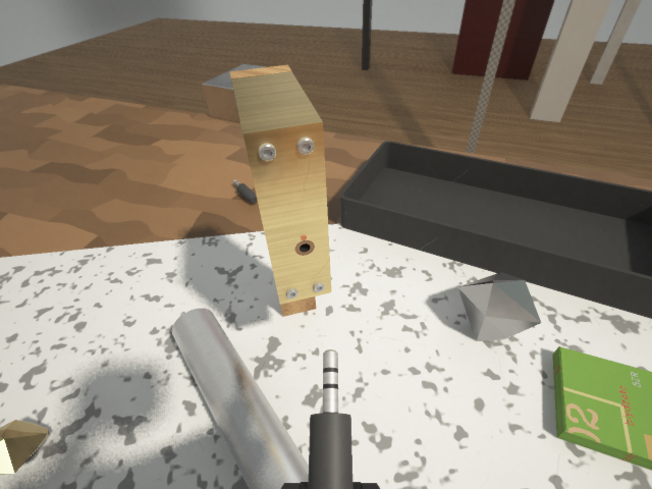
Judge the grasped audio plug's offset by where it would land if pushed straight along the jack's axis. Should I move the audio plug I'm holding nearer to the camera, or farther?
I should move it farther.
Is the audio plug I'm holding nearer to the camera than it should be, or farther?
It's nearer than it should be.
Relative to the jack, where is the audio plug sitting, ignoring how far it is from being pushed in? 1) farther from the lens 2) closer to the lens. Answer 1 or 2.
2
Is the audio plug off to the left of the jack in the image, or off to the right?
It's off to the left.
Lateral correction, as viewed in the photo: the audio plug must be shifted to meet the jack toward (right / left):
Right
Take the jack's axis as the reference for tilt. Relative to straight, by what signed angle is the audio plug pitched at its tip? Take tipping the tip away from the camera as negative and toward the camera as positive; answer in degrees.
+14°
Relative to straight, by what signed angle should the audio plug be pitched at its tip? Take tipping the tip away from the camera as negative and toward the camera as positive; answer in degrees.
-14°
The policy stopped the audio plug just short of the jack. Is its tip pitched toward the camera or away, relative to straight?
Its tip is pitched toward the camera.
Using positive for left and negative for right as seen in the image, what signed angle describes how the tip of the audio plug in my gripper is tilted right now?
-17°
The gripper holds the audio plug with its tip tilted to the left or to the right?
The tip is tilted to the right.
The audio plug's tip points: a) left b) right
b
